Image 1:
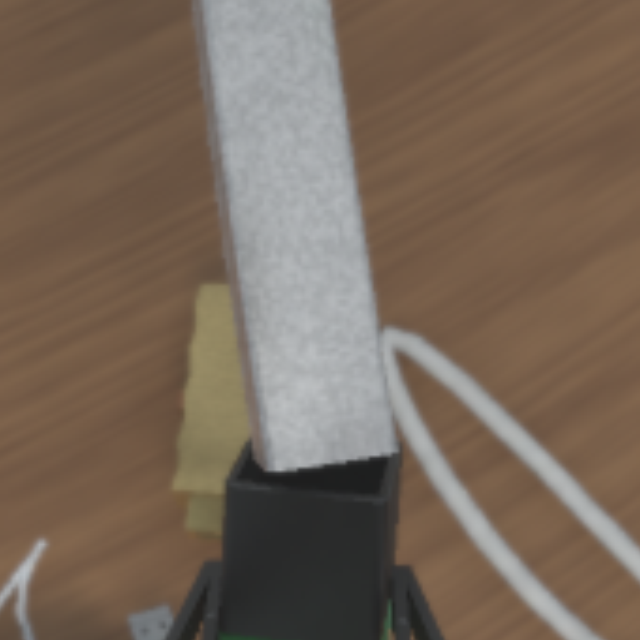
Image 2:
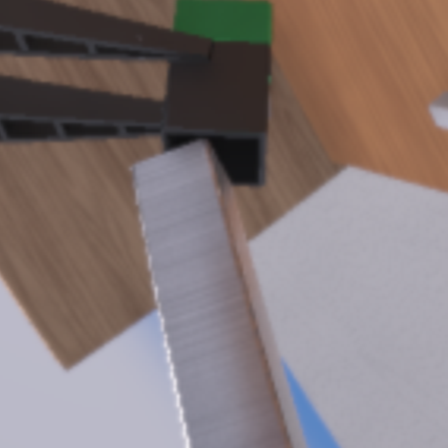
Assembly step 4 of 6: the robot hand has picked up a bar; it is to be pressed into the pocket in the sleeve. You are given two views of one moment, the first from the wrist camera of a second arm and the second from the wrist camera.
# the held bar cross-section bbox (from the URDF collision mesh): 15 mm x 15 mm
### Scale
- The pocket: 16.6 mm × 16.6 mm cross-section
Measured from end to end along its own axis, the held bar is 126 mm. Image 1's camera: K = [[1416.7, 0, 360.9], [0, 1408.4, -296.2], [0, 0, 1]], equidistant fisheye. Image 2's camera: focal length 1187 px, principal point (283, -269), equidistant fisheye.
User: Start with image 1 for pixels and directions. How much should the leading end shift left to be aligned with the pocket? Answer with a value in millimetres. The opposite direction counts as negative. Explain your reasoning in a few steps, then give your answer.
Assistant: Leading end at (324, 455), pocket at (317, 461)
Gap along the axis ≈ 3.3 mm
Pushed straight in, it lands at (322, 480)
Its miss has a component of 6.6 px right
Scale that way ≈ 8.53 px/mm
Offset = 6.6 / 8.53 = 0.8 mm
So: +0.8
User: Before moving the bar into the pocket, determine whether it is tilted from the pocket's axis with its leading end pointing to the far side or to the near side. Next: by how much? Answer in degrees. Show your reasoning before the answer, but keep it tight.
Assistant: If it were straight, the bar would be seen about 66° from end-on
It's seen about 82° from end-on
Its rear end leans 82 - 66 = 16° to the far side, so its leading end points to the near side
So: near side, 16°
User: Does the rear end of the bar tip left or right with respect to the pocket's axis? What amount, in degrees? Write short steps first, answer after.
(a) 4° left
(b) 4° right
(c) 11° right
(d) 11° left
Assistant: Leading end at (324, 455)
50 mm back along its center line: (264, 45)
If it were straight, that would be at (346, 40)
The difference has a component of 84.6 px left
At about 8.71 px/mm, that's 84.6 / 8.71 = 9.7 mm
Its rear end leans asin(9.7 / 50) = 11° that way, so its leading end points right
So: d
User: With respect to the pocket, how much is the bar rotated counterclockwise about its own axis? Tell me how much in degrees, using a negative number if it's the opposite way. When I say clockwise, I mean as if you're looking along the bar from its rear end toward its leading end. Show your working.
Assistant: Across its leading end, its midline runs from (259, 465) to (387, 445)
Matched to the pocket, that would run from (260, 462) to (388, 448)
So it's rolled about 18° counterclockwise
So: +18
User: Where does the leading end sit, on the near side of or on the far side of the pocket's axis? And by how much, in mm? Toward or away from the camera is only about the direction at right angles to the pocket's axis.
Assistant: near side, 5.9 mm
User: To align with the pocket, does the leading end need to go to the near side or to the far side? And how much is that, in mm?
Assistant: far side, 5.9 mm
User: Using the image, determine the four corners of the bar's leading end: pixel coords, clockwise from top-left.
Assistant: (253, 458), (375, 439), (400, 452), (267, 473)
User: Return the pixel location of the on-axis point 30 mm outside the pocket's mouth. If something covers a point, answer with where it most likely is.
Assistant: (329, 229)
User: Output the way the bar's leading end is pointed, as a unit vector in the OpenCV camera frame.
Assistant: [0.15, 0.91, -0.38]
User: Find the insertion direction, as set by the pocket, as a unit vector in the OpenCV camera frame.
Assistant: [-0.05, 0.99, -0.12]
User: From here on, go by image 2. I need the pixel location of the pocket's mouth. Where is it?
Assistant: (214, 160)
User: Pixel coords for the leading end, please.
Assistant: (182, 178)
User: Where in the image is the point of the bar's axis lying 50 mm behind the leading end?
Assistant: (235, 395)
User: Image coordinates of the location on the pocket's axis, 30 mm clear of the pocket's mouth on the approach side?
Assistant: (203, 304)
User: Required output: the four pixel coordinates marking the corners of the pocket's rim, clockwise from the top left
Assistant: (167, 133), (260, 137), (259, 185), (171, 180)
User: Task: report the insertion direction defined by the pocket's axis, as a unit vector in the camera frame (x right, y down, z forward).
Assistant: [0.03, -0.60, 0.80]
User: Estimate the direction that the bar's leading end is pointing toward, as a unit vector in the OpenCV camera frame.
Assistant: [-0.22, -0.39, 0.89]
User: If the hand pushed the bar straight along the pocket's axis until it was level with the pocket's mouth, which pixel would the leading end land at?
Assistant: (183, 162)
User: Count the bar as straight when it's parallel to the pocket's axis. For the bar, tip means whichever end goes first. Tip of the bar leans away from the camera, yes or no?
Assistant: Yes
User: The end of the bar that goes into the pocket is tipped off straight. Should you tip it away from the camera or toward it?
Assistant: toward
